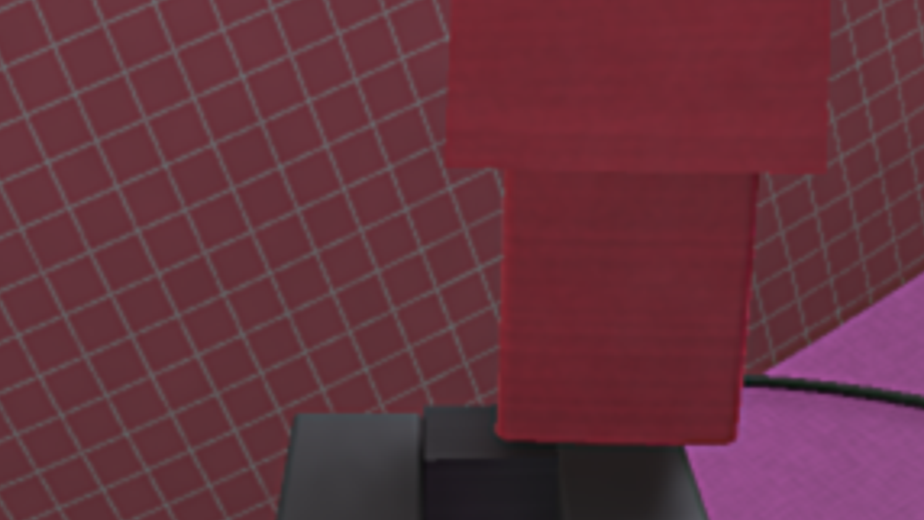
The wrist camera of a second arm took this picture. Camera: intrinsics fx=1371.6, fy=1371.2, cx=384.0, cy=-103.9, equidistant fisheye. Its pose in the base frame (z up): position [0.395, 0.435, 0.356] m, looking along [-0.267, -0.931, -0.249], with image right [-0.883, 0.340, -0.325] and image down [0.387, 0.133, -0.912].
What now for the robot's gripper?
Swing the held cover's rear end 9.8 degrees to the near side, pivoting on its leading end. Turn it 7.4 degrees counterclockwise, as seen from its rear end. Move the held cover 8.3 mm left and 1.4 mm to the near side. Then guide it straight on.
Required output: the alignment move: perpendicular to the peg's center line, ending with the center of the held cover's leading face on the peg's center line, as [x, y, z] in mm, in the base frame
[7.5, -2.7, 2.6]
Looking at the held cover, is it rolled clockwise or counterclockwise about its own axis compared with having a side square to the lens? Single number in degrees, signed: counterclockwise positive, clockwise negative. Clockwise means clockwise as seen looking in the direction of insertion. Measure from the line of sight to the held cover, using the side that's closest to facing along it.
2.7
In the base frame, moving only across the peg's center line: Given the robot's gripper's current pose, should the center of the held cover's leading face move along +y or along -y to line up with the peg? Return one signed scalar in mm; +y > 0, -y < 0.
-2.7
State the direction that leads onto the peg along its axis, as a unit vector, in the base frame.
[0.29, -0.11, -0.95]
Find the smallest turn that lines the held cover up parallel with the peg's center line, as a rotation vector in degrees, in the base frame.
[-8, 4, -3]
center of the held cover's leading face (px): [615, 402]
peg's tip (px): [489, 430]
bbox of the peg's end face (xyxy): [423, 402, 558, 459]
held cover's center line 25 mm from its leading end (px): [633, 39]
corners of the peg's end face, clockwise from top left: [423, 405], [550, 402], [558, 456], [425, 459]
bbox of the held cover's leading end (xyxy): [495, 361, 738, 447]
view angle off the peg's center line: 52.7 degrees
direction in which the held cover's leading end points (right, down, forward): [0.00, 1.00, 0.09]
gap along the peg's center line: 1.8 mm
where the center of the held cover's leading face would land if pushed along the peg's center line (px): [613, 423]
